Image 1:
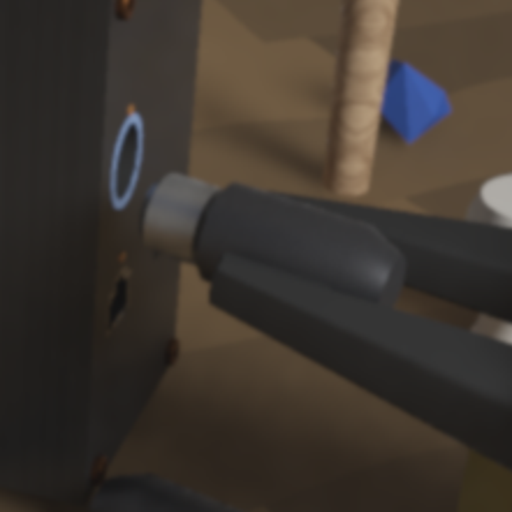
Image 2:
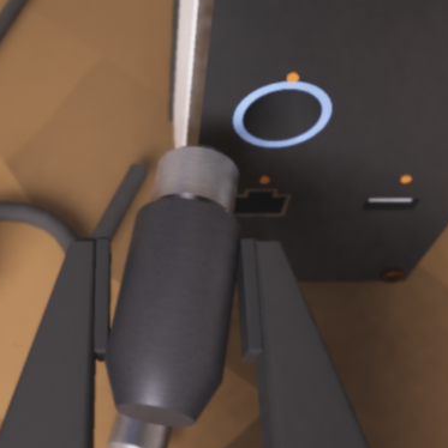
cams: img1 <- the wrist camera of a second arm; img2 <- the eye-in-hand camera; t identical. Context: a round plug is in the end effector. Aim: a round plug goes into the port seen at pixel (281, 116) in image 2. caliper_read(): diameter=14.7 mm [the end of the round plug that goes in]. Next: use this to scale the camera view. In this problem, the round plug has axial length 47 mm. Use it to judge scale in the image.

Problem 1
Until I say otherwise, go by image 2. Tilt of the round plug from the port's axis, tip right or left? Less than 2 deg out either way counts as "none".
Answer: right
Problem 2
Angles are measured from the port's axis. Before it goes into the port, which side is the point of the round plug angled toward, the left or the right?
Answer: It's angled toward the right.
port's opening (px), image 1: [126, 161]
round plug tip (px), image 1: [152, 208]
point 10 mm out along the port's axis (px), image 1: [177, 171]
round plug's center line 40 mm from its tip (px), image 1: [355, 277]
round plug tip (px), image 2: [199, 161]
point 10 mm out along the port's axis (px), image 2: [288, 158]
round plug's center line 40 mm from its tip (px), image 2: [162, 371]
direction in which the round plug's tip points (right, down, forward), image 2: [0.19, -0.87, 0.45]
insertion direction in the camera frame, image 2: [0.00, -0.86, 0.50]
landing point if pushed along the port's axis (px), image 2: [197, 119]
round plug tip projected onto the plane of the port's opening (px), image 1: [99, 198]
